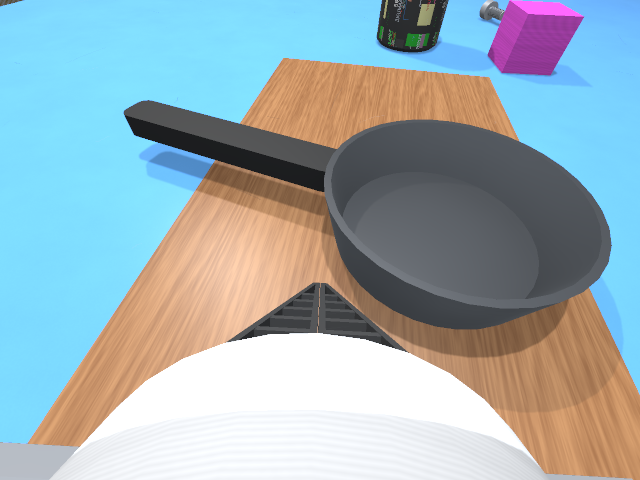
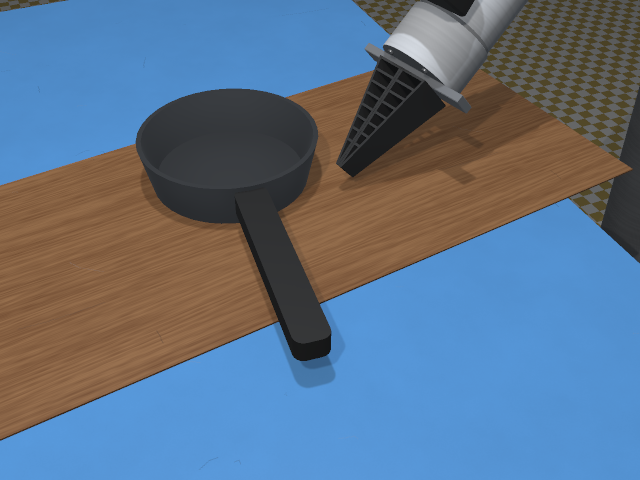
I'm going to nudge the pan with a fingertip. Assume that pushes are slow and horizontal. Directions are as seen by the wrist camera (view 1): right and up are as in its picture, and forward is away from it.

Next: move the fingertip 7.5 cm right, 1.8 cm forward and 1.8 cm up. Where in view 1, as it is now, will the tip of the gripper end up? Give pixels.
(478, 257)

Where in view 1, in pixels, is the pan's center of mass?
(415, 212)

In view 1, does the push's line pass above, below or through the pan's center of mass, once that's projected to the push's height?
Below it

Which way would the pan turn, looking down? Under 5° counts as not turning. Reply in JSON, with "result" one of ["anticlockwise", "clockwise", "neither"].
{"result": "anticlockwise"}

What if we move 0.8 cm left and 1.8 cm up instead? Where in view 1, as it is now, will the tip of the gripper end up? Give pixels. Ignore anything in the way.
(299, 259)

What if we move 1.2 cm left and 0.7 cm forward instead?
(291, 300)

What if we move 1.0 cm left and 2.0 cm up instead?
(294, 255)

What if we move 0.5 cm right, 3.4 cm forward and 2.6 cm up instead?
(329, 240)
